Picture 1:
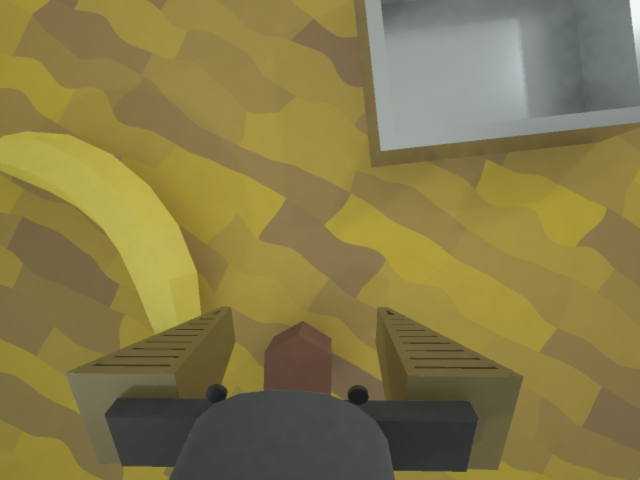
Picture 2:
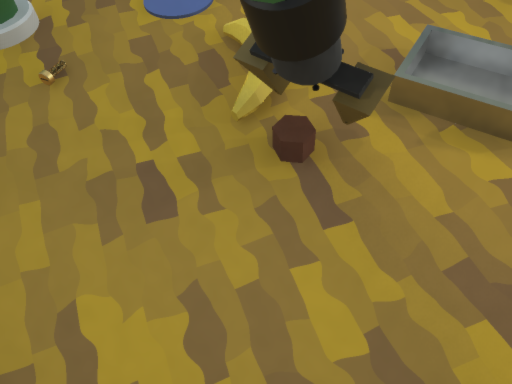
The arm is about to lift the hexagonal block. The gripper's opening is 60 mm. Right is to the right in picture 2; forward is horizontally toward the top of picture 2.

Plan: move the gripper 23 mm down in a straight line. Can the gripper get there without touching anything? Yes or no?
Yes
